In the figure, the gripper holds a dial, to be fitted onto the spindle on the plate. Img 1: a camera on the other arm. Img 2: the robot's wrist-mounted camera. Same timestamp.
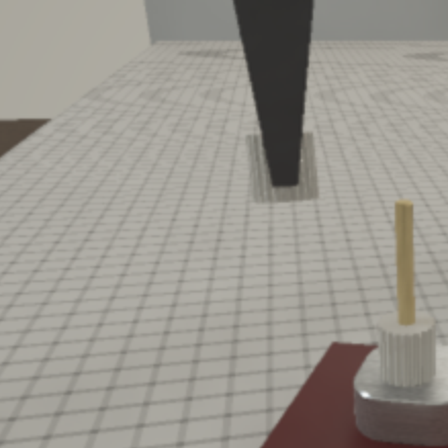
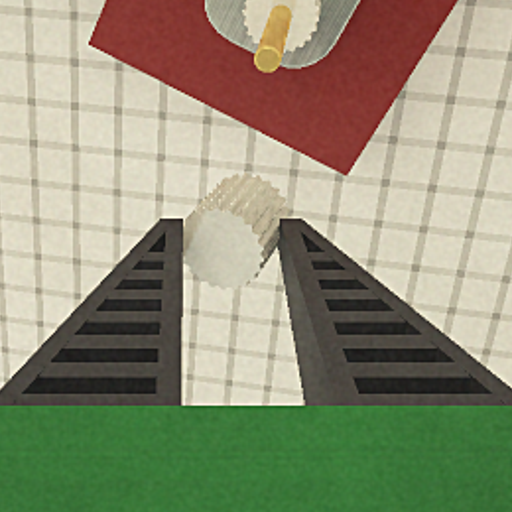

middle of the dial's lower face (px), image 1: (286, 200)
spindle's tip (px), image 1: (403, 201)
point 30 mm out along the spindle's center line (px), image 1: (400, 93)
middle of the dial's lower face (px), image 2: (249, 212)
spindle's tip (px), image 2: (267, 59)
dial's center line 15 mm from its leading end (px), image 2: (224, 243)
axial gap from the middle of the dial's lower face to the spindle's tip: 2.1 mm
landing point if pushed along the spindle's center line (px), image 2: (250, 208)
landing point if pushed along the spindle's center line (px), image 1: (287, 207)
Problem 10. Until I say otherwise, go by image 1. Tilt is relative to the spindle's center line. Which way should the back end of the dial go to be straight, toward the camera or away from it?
Toward the camera, by 13°.
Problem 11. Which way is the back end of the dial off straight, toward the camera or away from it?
Away from the camera, by 13°.
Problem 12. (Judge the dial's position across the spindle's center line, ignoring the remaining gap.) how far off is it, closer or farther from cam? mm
closer, 1.6 mm
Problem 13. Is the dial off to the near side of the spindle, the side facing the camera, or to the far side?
near
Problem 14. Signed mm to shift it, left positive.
-31.8 mm
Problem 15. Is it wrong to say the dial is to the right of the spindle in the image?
Yes
